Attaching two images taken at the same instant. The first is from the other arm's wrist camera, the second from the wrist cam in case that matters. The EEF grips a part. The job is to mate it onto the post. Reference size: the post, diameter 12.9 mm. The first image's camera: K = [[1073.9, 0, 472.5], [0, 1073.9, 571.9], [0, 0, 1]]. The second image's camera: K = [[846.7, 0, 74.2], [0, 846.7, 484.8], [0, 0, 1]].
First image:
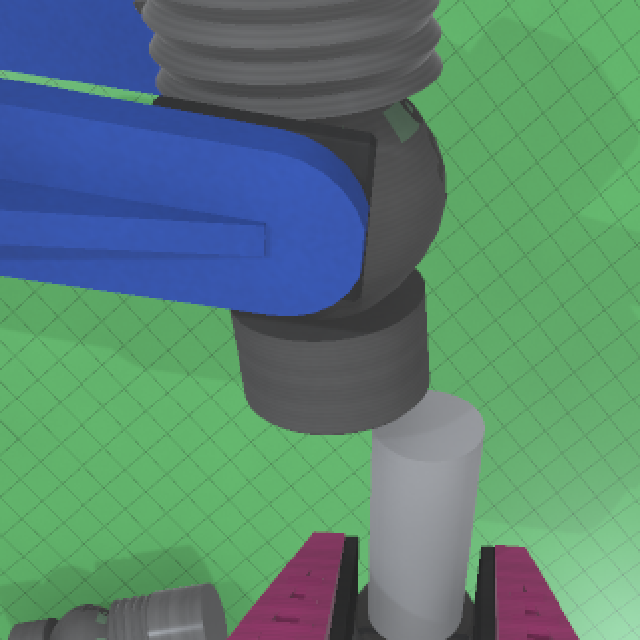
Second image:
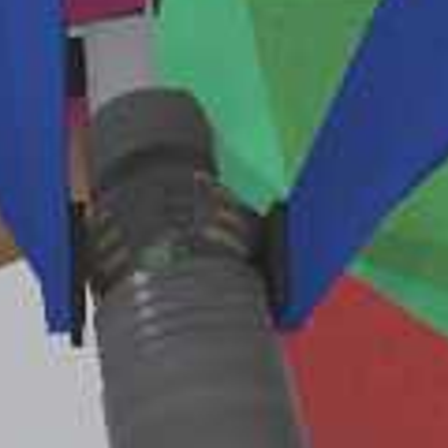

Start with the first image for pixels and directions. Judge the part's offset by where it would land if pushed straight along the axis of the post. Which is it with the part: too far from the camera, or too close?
Too far from the camera, 2.2 mm.

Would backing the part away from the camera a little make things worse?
Yes

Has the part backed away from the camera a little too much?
Yes

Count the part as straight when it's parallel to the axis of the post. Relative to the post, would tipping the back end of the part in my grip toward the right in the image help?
Yes

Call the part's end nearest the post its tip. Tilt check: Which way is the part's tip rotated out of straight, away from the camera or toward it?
The tip is rotated 4.8° toward the camera.

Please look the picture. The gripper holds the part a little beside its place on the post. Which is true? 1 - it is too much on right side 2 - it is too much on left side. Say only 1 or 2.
2
